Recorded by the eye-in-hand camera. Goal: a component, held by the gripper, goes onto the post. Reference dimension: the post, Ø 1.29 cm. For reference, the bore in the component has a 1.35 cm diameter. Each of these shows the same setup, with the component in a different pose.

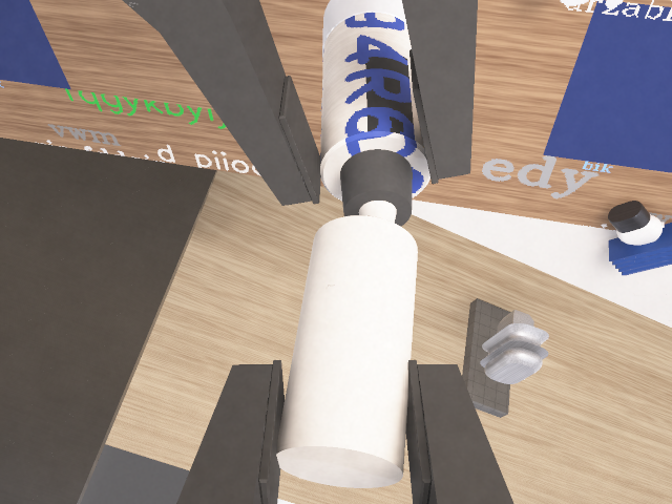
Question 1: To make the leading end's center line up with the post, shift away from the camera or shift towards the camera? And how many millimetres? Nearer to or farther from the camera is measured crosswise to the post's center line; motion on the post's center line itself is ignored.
2.9 mm away

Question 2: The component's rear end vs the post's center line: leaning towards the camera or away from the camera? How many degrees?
0.0°

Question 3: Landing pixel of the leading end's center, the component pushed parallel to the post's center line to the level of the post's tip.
[364, 229]

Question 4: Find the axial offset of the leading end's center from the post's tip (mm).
3.5

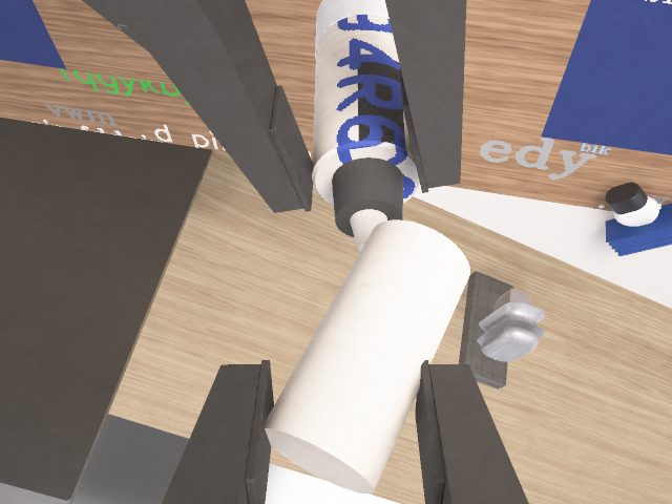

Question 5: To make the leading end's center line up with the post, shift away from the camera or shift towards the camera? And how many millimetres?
5.6 mm away

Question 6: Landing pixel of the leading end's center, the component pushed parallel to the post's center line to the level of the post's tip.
[417, 226]

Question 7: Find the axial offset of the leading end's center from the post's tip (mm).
5.2

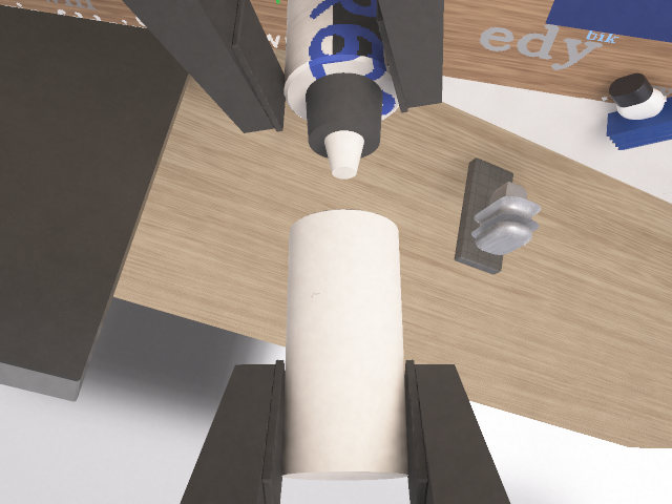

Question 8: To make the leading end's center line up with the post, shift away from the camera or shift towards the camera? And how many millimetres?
0.1 mm away

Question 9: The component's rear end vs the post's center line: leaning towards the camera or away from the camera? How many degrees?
0.3° towards

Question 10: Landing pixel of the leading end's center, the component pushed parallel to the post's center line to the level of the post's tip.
[343, 172]

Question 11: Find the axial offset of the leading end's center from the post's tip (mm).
10.4

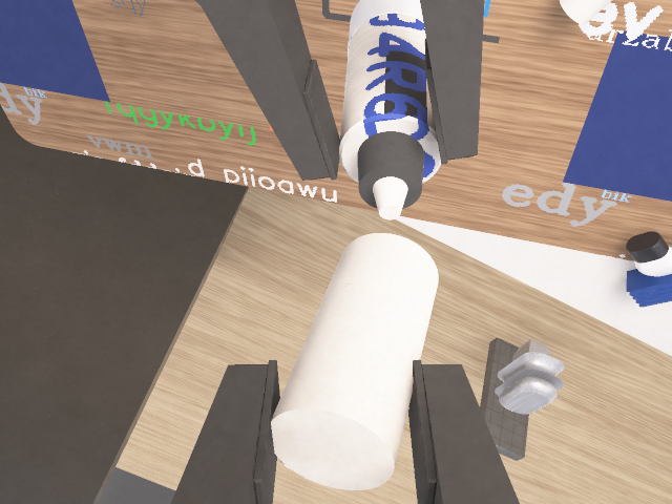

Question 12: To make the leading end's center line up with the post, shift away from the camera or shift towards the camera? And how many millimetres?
0.1 mm away

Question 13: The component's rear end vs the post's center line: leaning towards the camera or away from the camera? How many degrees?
11.9° towards

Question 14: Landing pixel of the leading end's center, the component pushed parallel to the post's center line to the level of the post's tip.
[390, 212]

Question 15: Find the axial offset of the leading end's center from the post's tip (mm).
13.3

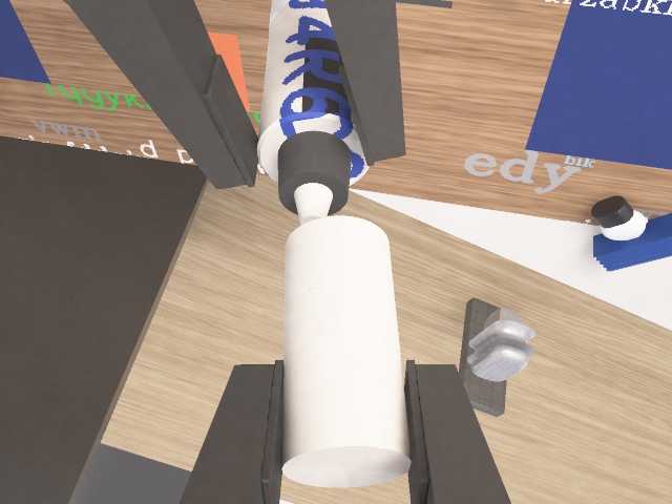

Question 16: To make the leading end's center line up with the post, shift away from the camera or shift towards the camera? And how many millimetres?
1.3 mm towards

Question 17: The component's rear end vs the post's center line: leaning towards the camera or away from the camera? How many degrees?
0.6° towards

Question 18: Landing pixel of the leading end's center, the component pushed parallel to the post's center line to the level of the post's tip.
[337, 228]

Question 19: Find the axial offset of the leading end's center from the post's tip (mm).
3.8

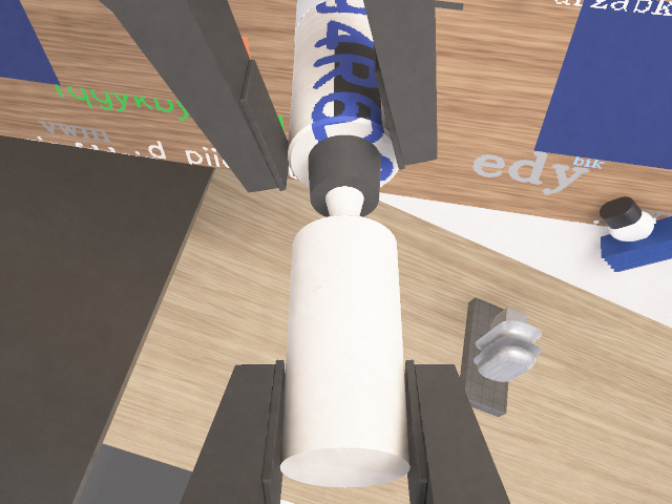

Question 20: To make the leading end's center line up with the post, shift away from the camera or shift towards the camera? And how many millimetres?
0.0 mm

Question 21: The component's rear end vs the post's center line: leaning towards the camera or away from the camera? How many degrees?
0.0°

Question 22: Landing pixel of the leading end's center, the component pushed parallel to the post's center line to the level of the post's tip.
[344, 226]

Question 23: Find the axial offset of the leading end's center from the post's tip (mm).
4.0

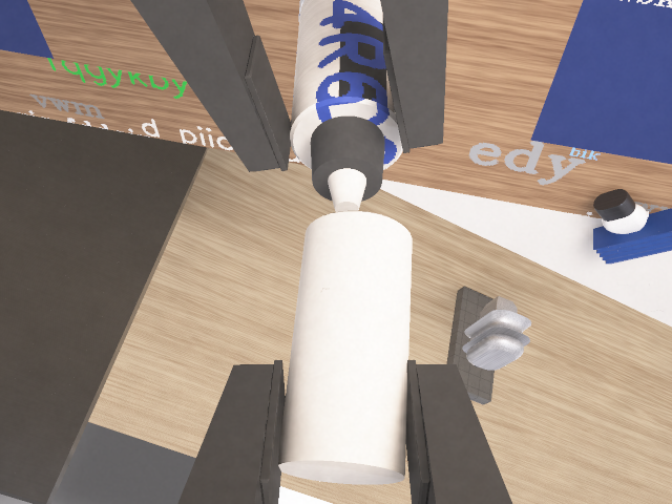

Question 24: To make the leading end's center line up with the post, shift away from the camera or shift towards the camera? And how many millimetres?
0.2 mm away

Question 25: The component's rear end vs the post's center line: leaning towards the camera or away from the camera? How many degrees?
5.9° away

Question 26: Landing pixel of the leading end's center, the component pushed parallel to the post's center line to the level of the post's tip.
[358, 208]

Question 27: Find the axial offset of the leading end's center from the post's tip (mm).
5.8

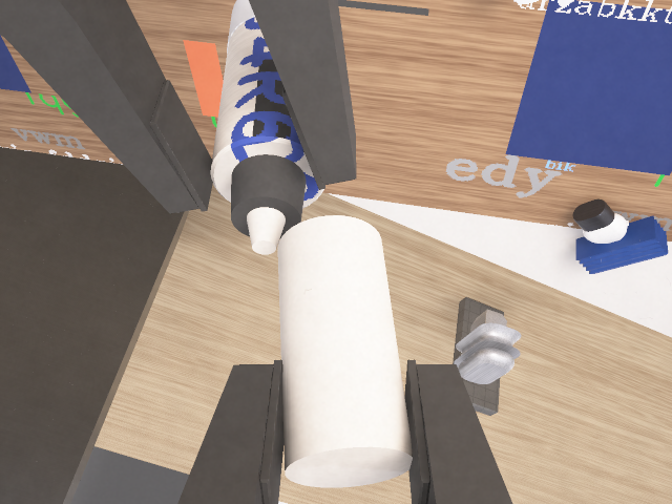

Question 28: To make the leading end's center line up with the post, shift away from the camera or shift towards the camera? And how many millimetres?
1.9 mm away

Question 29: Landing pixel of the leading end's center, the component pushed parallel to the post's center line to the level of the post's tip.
[329, 242]

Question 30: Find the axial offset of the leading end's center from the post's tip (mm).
0.7
